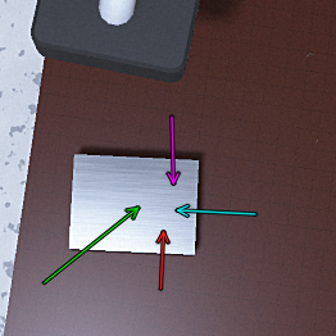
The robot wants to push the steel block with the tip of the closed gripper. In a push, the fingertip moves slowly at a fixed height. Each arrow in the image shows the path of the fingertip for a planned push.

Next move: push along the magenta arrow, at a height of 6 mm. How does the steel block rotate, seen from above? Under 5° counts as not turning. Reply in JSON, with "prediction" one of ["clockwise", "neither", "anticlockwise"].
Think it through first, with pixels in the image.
The push goes from (171, 116) to (173, 183).
In the image, it goes mostly down.
The center of mass is at (134, 206).
The push's line passes right of the center of mass.
Pushing down, right of the center of mass, turns it clockwise.
Answer: {"prediction": "clockwise"}
